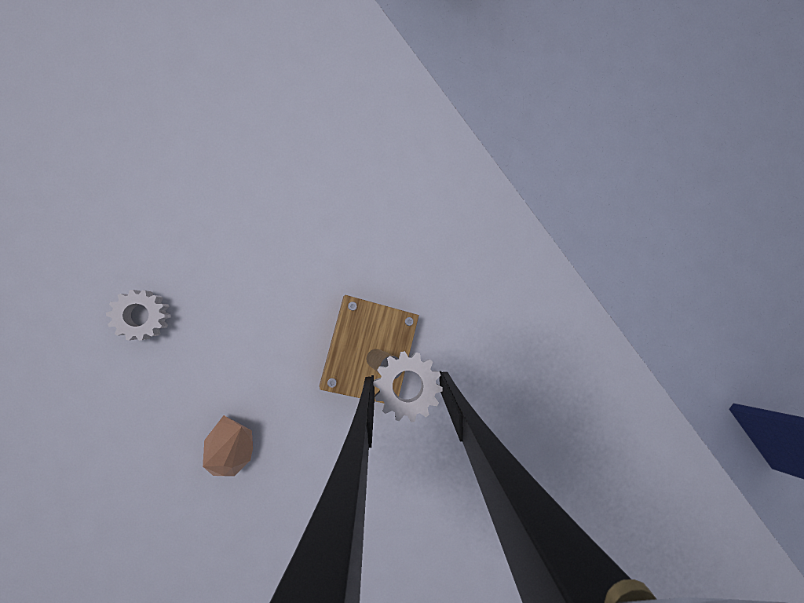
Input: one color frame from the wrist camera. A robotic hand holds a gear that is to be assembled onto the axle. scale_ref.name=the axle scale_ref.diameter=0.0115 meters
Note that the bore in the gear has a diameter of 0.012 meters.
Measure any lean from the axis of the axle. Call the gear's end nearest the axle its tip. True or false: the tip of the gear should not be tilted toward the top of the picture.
False

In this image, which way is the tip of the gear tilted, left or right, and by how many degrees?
Right, 12.6 degrees

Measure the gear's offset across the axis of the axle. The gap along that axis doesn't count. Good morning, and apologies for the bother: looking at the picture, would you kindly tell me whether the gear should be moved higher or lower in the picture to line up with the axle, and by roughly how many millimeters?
Higher, by 3.0 mm

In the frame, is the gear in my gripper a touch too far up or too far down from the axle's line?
down

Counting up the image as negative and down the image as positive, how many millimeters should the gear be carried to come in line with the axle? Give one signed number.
-3.0 mm
